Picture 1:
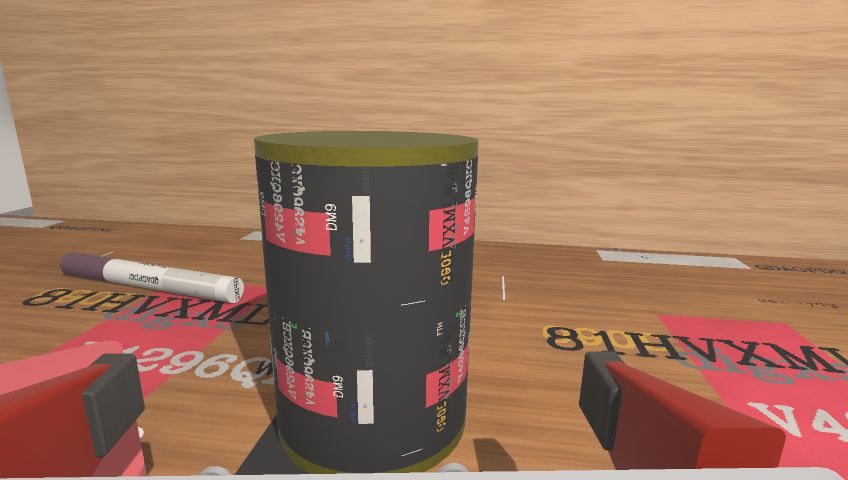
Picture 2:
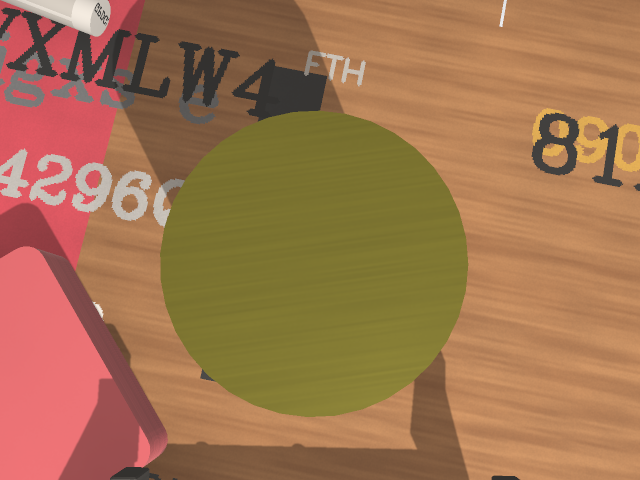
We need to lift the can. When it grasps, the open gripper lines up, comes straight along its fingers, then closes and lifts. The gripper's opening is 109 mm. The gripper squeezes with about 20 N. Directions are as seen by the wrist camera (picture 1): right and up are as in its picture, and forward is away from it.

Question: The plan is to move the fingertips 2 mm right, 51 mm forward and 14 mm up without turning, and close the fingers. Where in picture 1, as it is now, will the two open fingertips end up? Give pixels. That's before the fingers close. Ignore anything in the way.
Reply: (234, 299) and (540, 299)

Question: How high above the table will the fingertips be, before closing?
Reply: 54 mm

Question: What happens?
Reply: It's held firmly, and lifts cleanly.

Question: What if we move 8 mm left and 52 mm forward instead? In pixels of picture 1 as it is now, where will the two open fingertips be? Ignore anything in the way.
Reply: (207, 337) and (511, 336)

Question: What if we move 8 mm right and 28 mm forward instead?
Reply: (224, 354) and (578, 353)

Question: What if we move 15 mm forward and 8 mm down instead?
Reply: (173, 396) and (563, 393)

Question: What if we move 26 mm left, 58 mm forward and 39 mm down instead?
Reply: (165, 442) and (461, 438)

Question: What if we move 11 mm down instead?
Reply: (141, 427) and (581, 423)

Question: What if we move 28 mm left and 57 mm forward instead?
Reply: (157, 335) and (455, 334)
